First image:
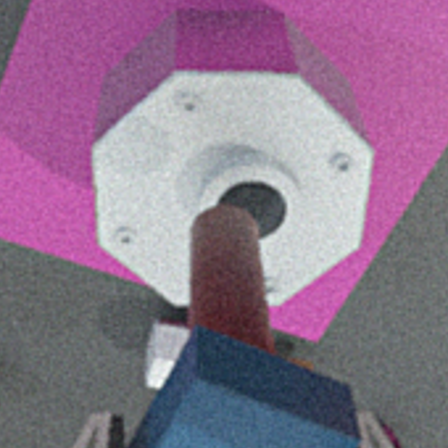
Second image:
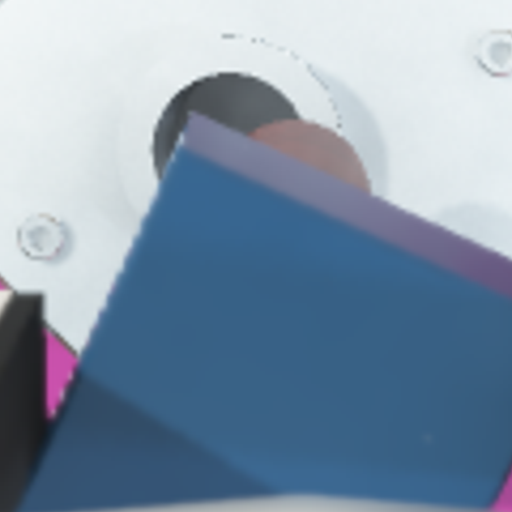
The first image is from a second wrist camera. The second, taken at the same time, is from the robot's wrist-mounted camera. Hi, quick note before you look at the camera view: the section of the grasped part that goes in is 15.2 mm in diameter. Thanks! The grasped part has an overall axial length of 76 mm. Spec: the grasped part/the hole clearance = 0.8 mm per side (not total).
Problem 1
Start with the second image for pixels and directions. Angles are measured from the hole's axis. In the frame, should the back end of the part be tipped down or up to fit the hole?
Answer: up
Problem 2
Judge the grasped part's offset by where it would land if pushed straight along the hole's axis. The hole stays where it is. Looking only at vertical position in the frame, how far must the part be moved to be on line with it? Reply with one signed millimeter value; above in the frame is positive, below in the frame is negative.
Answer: +3.5 mm
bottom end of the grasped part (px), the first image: (223, 235)
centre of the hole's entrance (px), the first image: (251, 211)
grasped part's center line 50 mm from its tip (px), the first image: (232, 373)
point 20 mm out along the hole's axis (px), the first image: (257, 262)
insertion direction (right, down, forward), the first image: [-0.01, -0.68, 0.74]
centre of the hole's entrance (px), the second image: (230, 150)
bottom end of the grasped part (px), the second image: (293, 194)
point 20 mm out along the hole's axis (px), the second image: (220, 162)
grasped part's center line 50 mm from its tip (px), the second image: (291, 325)
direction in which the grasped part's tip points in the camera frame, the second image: [0.00, -0.21, 0.98]
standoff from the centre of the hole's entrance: 15.2 mm
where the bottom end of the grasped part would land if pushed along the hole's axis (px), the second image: (295, 183)
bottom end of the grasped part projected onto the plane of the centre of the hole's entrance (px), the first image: (220, 198)
